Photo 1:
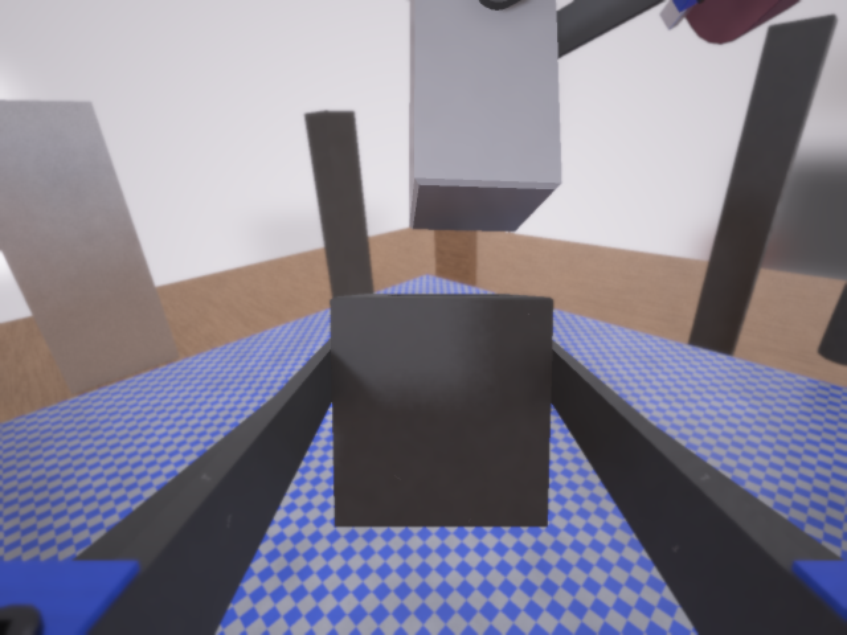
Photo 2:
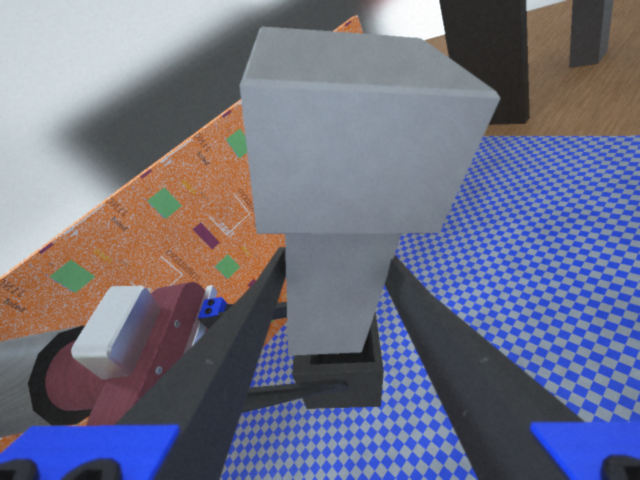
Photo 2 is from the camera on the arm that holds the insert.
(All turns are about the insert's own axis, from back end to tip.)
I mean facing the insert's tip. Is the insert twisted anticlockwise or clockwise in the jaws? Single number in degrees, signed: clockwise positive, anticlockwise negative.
4
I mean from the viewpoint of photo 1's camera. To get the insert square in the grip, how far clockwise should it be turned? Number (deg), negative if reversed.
-4
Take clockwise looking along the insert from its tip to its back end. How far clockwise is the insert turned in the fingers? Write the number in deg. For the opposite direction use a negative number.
4
